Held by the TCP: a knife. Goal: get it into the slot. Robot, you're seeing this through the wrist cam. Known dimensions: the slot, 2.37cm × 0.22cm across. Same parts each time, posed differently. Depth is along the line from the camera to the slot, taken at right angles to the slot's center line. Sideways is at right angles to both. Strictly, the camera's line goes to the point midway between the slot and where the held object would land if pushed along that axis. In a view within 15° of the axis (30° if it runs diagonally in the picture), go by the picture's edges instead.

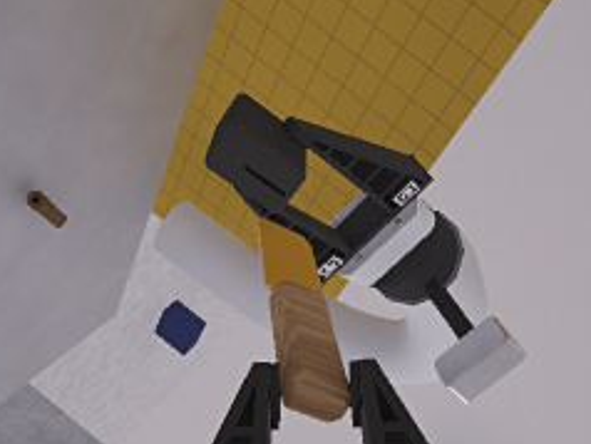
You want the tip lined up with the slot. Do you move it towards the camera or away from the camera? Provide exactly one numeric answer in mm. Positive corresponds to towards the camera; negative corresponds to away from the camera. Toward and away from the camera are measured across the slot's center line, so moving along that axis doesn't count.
-9.8

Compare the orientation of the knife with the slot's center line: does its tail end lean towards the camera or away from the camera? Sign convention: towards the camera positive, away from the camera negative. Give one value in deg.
5

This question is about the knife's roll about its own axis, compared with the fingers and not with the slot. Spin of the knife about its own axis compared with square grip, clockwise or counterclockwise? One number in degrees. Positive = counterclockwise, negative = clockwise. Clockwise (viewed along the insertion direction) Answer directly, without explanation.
-30

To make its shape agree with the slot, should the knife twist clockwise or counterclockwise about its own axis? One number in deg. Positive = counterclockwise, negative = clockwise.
-8

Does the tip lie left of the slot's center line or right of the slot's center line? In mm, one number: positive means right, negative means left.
9.8
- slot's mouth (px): (265,181)
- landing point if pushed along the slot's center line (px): (288,164)

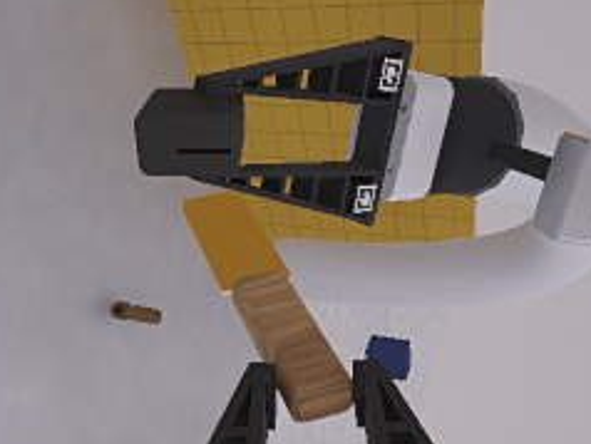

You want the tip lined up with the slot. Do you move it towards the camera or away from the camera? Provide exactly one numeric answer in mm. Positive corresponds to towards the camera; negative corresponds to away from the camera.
-2.6

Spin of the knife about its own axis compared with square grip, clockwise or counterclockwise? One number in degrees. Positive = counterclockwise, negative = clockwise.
-1

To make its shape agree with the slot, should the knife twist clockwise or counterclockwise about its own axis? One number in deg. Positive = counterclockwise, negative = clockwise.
-3

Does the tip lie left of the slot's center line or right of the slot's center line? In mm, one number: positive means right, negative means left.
6.8
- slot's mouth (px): (203,151)
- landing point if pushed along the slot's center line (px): (220,151)

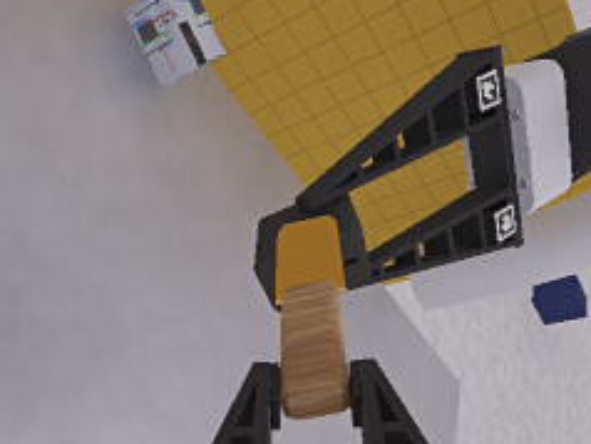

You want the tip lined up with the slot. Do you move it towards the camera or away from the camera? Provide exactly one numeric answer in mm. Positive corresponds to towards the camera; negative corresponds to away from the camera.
-23.1

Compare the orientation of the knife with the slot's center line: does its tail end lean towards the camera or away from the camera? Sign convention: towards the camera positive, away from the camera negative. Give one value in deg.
0

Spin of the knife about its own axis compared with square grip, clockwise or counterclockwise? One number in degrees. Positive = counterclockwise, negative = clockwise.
11

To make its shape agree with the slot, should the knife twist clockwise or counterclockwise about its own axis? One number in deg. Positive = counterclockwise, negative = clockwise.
11

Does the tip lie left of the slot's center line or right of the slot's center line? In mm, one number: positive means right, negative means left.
-7.7
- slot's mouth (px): (329,269)
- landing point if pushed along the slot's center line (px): (306,218)

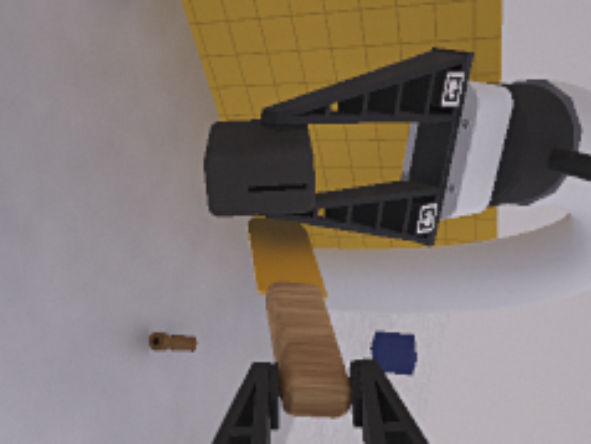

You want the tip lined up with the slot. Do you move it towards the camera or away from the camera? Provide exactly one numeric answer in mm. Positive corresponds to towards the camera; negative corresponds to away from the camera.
5.1

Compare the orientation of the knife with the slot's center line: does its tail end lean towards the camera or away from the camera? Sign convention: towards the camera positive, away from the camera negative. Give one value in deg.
0

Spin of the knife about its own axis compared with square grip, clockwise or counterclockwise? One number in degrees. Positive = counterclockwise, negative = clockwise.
-12

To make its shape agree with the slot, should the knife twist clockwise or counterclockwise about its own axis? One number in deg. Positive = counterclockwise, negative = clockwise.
12

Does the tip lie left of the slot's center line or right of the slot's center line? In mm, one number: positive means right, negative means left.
-1.7
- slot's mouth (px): (277,188)
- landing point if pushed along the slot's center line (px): (274,200)

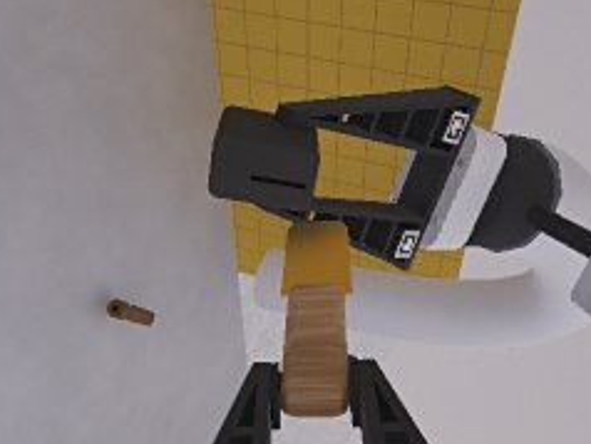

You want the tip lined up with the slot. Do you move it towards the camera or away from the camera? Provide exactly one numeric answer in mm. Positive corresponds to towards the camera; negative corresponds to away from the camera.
6.4

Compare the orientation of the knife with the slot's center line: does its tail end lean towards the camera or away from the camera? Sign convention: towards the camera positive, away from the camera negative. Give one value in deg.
0

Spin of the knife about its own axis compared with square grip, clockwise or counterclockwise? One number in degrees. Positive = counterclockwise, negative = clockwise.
0

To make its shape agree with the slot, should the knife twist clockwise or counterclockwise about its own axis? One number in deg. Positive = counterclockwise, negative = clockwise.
-12

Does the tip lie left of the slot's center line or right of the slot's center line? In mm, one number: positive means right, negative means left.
15.3
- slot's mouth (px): (279,182)
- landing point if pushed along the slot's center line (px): (315,196)

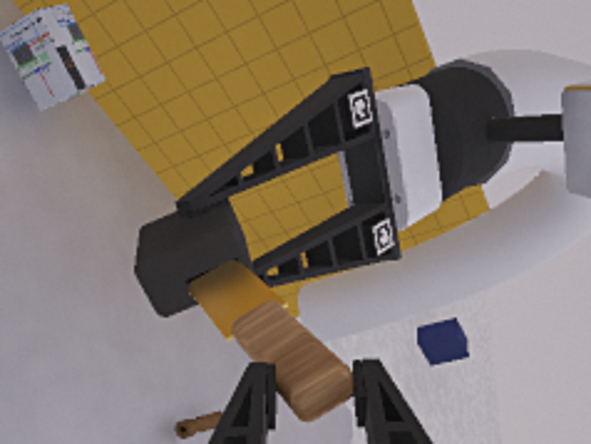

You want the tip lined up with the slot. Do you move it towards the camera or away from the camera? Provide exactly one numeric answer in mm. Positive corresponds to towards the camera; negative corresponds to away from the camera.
-3.2

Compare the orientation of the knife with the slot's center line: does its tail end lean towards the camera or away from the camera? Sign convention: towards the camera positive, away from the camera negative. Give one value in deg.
6

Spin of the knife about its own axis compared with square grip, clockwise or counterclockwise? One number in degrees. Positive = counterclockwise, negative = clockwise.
22

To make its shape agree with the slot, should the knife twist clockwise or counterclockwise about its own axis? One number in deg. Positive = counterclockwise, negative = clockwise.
-2

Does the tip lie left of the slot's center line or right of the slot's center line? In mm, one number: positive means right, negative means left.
-1.0
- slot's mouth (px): (212,271)
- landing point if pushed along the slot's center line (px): (209,264)

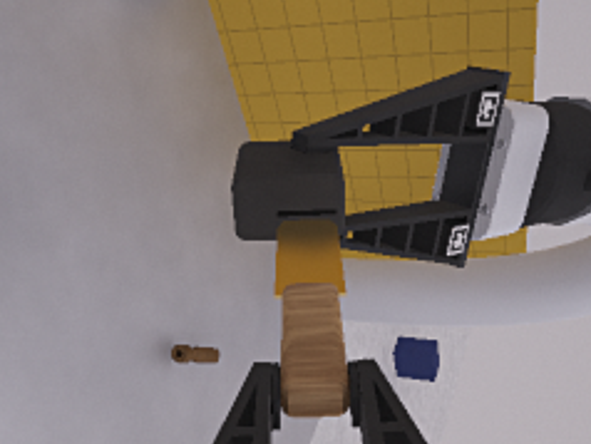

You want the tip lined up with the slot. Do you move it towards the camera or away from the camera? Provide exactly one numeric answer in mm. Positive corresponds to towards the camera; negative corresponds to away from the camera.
0.0

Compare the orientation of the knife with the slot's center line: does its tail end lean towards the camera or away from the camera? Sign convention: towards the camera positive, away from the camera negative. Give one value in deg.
0

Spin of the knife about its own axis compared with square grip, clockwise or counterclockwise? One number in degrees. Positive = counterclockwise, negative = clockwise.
0

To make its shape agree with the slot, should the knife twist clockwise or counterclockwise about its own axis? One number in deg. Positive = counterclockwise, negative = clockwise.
0

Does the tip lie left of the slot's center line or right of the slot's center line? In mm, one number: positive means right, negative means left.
0.0
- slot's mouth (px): (306,213)
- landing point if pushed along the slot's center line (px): (306,213)

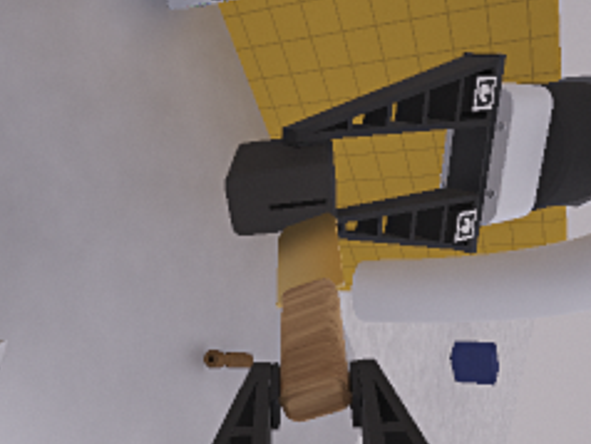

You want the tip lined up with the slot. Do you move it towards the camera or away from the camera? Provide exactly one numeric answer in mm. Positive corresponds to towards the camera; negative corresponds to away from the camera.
-0.5

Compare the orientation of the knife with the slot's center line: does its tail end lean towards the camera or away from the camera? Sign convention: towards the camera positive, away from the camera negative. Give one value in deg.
-1

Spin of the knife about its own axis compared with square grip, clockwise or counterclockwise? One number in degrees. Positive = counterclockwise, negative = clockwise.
18

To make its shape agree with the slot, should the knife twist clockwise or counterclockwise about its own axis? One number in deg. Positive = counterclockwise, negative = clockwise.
-13

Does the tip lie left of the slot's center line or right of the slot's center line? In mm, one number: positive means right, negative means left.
4.0
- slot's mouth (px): (298,204)
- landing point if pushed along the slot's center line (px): (307,204)
